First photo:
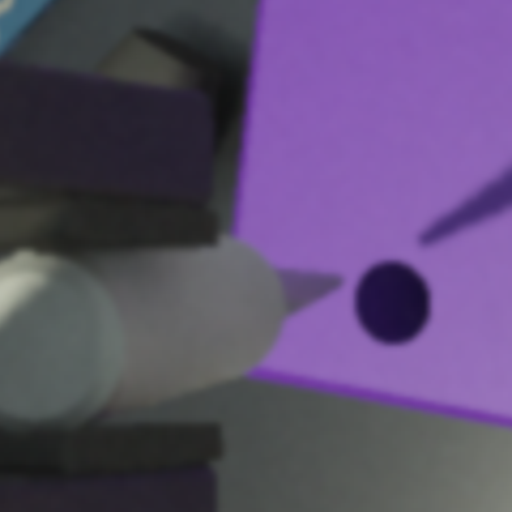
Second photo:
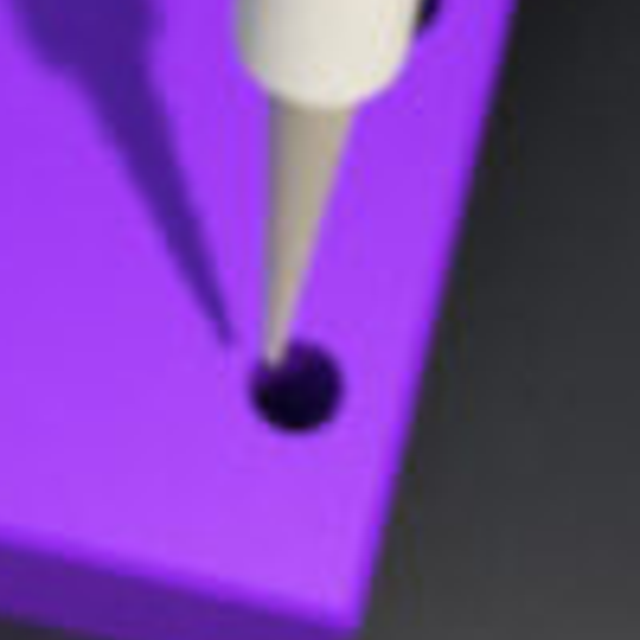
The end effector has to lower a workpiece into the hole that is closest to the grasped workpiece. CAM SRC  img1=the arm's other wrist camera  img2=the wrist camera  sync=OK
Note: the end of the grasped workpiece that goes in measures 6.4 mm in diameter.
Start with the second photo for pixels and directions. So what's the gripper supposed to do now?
Swing the workpiece's tail end 15° down in the image, pivoting on its leading end. Shift the workpiece 2.6 mm right. Then slide it straight in.
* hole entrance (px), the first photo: [392, 302]
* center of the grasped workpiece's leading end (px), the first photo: [337, 281]
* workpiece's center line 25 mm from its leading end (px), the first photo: [274, 294]
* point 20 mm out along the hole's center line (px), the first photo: [289, 319]
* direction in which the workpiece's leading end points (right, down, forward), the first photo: [0.28, -0.06, 0.96]
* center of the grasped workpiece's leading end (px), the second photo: [271, 356]
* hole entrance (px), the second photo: [295, 387]
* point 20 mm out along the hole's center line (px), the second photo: [315, 339]
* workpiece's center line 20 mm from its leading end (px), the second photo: [290, 229]
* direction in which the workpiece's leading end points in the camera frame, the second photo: [-0.06, 0.25, 0.97]
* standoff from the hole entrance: 11.2 mm
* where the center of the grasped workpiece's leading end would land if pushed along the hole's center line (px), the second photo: [262, 382]
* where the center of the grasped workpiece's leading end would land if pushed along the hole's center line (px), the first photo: [393, 273]
